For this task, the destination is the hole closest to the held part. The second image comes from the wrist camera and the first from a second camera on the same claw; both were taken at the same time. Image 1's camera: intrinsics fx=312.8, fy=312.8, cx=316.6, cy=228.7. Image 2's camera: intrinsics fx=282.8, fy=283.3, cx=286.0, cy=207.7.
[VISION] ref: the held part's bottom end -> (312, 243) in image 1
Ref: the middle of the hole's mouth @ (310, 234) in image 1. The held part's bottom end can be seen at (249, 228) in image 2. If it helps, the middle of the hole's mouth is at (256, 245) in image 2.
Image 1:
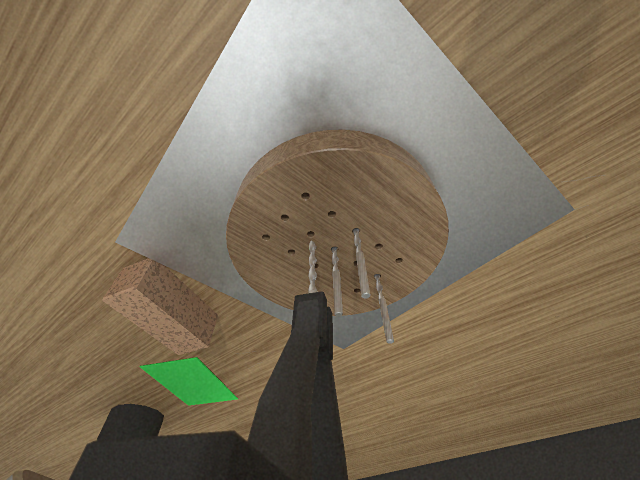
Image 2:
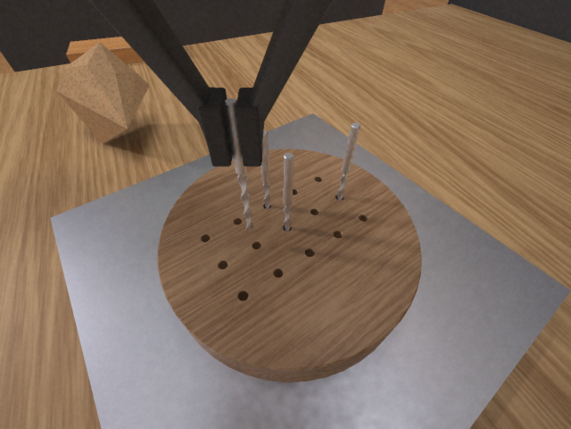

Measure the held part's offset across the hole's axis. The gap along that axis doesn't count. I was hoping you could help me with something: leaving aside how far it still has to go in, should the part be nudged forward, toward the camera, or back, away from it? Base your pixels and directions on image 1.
back
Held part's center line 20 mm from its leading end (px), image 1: (312, 271)
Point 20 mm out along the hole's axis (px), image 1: (310, 260)
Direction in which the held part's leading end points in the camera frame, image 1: [-0.01, -0.62, 0.79]
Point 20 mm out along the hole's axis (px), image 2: (253, 217)
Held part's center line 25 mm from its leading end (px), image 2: (243, 186)
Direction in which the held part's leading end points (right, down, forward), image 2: [0.00, 0.67, 0.74]
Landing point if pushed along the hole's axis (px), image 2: (251, 241)
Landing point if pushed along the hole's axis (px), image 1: (313, 230)

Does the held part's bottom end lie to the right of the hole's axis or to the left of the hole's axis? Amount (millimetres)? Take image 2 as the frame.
2.1 mm left
